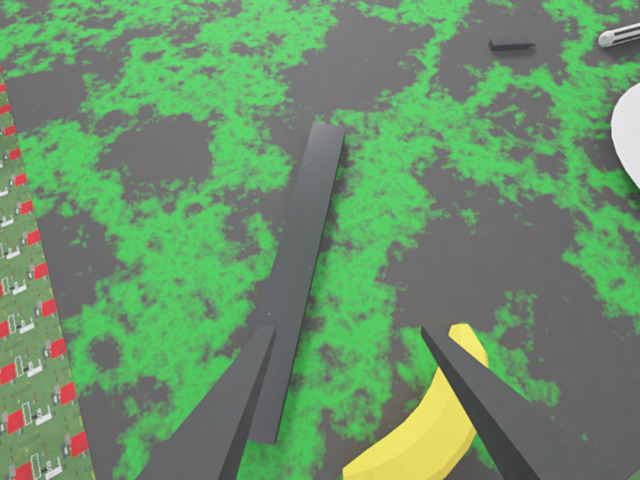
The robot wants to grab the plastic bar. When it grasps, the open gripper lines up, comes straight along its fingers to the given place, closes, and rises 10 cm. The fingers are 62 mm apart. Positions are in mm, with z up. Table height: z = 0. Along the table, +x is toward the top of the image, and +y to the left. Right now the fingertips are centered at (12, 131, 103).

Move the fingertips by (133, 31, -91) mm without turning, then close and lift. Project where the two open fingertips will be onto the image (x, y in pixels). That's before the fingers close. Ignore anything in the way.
(263, 190) and (336, 189)

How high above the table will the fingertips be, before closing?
12 mm

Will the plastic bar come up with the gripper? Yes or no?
Yes
